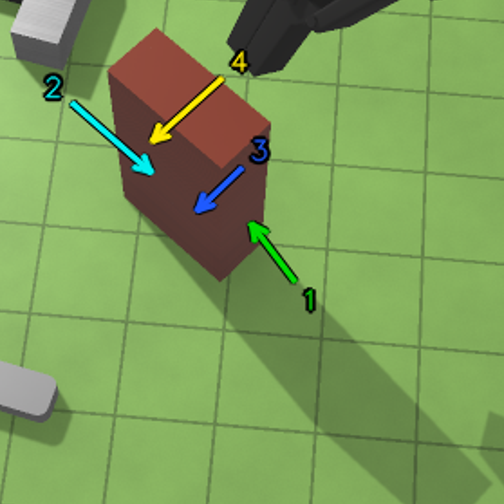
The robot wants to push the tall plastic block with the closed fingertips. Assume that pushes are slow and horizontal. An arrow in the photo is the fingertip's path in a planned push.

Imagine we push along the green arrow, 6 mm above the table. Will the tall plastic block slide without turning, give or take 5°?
No.
